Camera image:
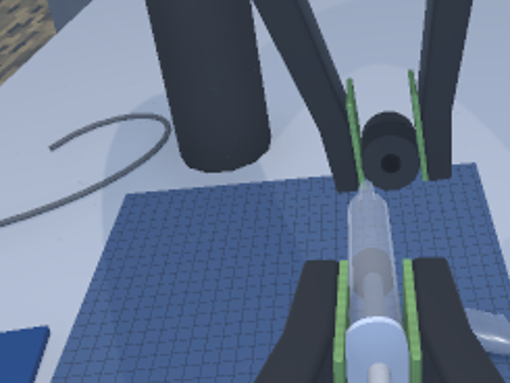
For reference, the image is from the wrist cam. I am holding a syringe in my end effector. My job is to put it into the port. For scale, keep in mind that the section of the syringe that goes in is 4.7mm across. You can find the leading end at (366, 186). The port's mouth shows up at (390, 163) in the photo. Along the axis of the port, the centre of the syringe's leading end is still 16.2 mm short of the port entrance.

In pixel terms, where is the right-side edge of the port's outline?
(401, 163)
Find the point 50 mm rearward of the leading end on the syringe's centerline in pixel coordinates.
(373, 285)
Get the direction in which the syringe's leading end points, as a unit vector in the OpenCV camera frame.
[-0.06, -0.25, 0.97]
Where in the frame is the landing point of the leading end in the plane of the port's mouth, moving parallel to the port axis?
(366, 163)
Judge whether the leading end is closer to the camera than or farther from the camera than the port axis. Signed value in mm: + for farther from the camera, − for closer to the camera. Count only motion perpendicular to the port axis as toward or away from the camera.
-0.3
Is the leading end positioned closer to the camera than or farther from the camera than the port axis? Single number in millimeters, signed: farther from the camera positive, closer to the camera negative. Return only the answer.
-0.3
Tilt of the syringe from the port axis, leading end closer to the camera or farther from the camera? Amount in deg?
0 deg
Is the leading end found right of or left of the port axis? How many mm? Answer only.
Left, 7.3 mm
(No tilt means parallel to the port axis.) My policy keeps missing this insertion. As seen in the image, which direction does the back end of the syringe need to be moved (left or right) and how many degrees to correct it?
Left, 2 degrees
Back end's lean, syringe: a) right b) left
a
